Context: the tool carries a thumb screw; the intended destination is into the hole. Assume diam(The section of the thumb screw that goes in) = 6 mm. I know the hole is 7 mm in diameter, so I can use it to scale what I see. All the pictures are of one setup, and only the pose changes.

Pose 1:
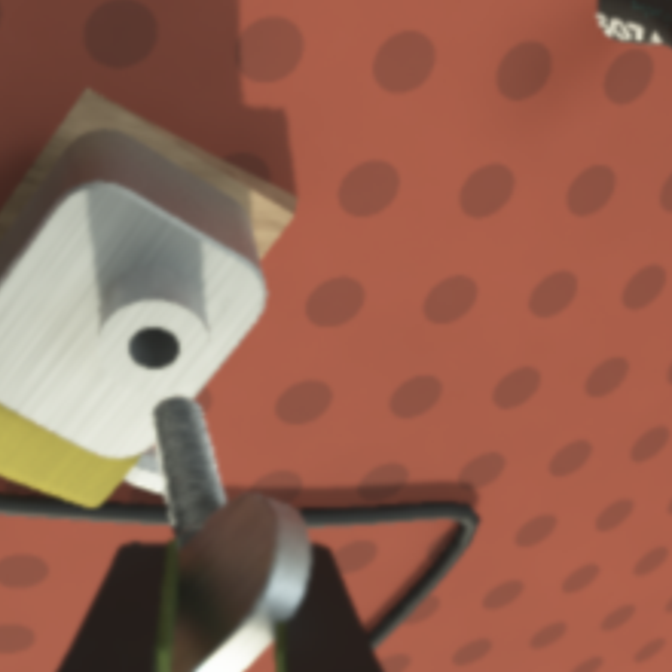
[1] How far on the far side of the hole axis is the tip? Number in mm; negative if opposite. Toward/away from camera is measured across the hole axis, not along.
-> -4

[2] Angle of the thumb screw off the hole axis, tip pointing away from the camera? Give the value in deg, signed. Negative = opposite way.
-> -3
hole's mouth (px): (154, 348)
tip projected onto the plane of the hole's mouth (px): (171, 324)

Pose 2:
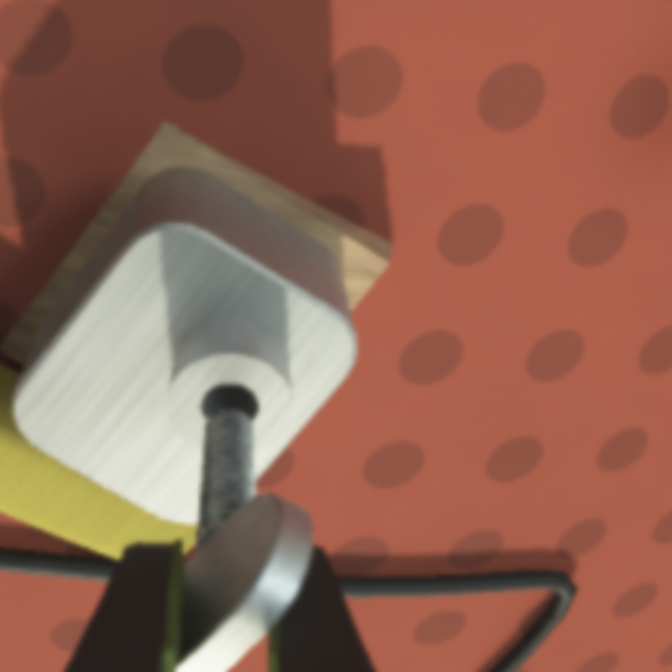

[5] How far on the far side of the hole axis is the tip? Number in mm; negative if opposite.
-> 0

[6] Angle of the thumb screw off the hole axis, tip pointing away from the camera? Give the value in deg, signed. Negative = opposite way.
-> 0
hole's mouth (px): (230, 407)
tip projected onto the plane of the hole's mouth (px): (230, 407)

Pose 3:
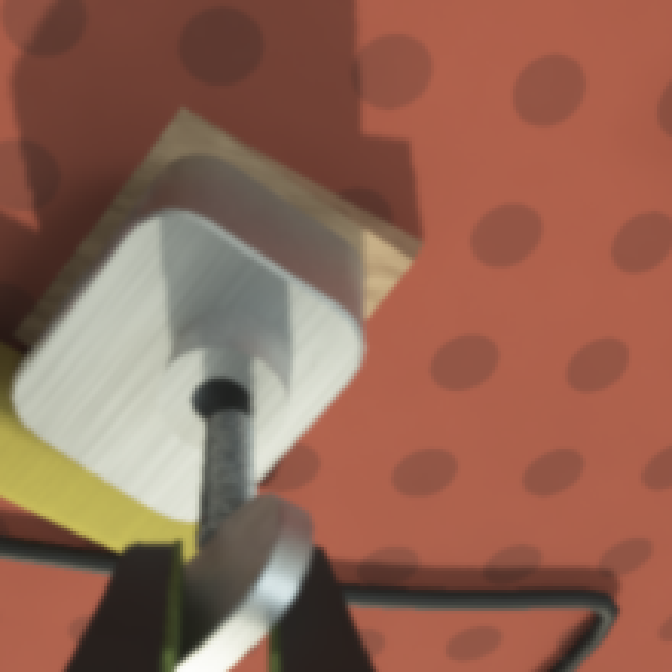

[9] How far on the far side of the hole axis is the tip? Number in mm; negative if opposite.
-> 3
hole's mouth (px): (221, 402)
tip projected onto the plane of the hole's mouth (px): (230, 426)

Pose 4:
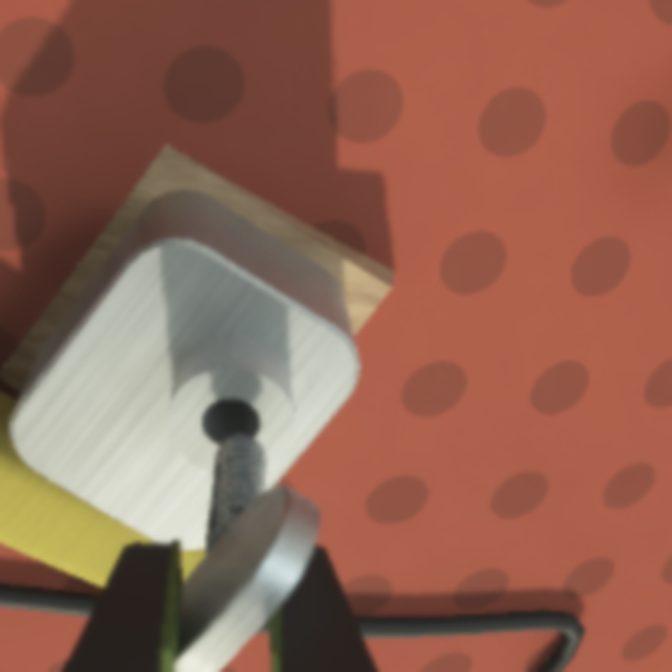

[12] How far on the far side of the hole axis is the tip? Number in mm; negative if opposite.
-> 3

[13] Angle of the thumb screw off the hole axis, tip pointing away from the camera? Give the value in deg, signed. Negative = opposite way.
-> 5
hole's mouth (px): (231, 423)
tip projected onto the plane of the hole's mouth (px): (241, 443)

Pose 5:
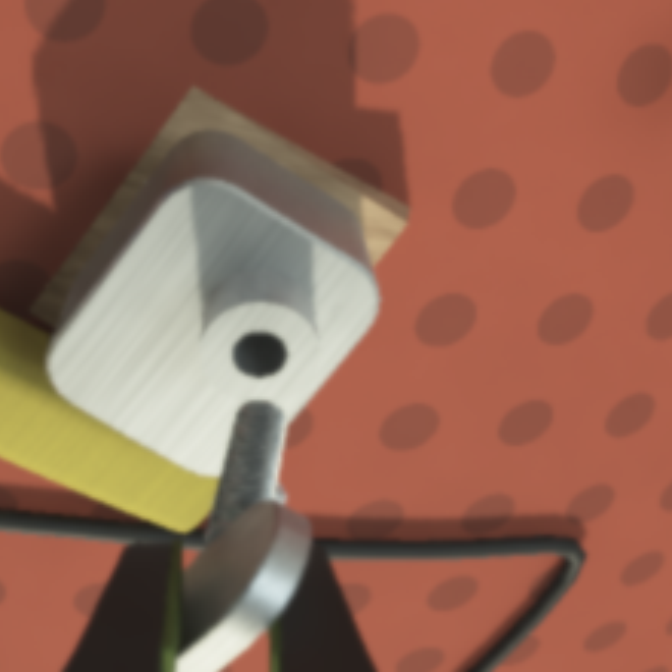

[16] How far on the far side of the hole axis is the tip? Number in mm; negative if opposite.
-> 2

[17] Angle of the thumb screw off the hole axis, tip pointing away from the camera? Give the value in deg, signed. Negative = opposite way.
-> -4
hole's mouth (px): (259, 354)
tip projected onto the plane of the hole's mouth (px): (259, 365)
